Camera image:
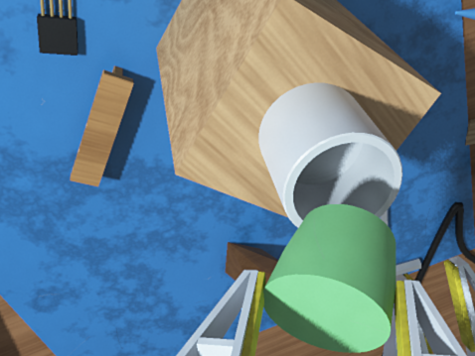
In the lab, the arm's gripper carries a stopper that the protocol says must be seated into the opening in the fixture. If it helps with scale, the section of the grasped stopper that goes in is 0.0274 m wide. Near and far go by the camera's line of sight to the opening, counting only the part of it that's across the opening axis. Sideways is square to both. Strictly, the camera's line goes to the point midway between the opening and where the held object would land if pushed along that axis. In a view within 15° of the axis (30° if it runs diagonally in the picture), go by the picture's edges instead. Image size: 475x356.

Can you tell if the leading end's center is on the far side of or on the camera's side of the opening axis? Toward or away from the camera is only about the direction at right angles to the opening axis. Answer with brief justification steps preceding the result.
Leading end at [348, 237], opening at [344, 188]
Gap along the axis ≈ 12.8 mm
Pushed straight in, it lands at [332, 207]
Its miss has a component of 10.5 px away from the camera
Scale that way ≈ 2.86 px/mm
Offset = 10.5 / 2.86 = 3.7 mm
=> far side
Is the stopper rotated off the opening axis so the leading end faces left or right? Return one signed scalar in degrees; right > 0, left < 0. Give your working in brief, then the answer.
Leading end at [348, 237]
20 mm back along its center line: [327, 304]
If it were straight, that would be at [378, 295]
The difference has a component of 49.4 px left
At about 4.52 px/mm, that's 49.4 / 4.52 = 10.9 mm
Its tail end leans asin(10.9 / 20) = 33° that way, so its leading end points right
=> 33
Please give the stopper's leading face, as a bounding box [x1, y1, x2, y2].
[302, 204, 395, 268]
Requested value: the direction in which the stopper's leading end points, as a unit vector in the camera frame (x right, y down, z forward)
[0.29, -0.68, 0.67]
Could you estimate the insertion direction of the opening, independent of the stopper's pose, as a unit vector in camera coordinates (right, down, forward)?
[-0.26, -0.56, 0.79]
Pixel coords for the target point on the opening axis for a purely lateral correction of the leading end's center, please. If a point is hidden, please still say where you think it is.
[361, 218]
